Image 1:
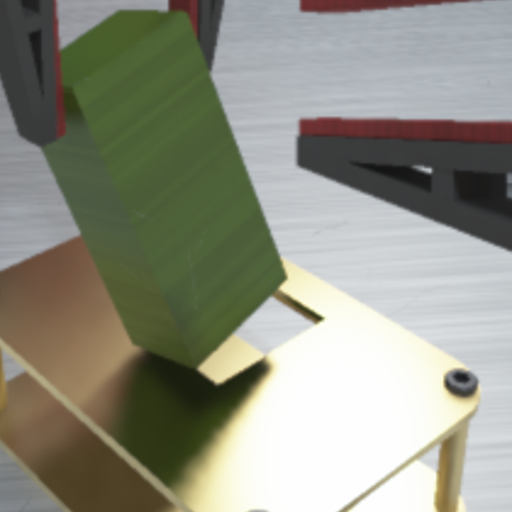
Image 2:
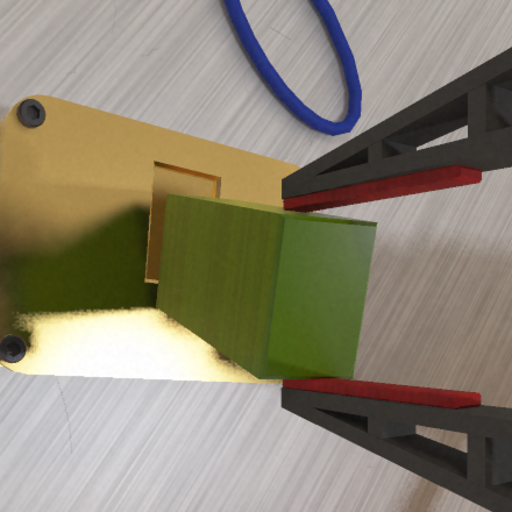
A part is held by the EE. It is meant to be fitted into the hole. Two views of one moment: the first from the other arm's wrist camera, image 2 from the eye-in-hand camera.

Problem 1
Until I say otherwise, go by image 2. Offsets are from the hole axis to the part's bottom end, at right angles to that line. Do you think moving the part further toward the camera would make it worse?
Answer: Yes
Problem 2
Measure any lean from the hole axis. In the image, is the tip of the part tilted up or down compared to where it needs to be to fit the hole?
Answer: up
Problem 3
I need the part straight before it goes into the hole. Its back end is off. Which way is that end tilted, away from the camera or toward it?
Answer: Toward the camera.
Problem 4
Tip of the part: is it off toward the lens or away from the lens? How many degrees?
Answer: Away from the lens, 16°
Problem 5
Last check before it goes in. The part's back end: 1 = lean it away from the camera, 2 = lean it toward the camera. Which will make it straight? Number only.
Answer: 1
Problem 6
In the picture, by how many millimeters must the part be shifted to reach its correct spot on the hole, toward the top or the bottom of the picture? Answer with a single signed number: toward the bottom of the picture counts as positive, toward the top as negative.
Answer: -6.9 mm
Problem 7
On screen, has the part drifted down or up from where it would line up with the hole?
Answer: Down
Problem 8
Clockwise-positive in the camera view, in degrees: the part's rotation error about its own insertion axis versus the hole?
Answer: -5°
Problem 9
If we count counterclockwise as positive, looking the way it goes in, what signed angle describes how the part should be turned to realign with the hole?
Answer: -5°
